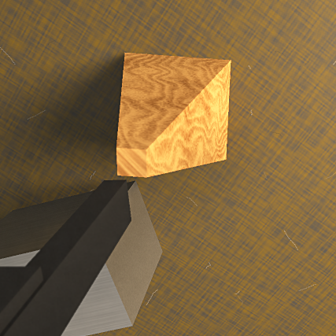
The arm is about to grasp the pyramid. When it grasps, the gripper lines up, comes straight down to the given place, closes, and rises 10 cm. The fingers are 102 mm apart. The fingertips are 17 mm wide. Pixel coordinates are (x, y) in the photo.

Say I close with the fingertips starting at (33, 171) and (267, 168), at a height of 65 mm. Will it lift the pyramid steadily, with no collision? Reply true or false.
true
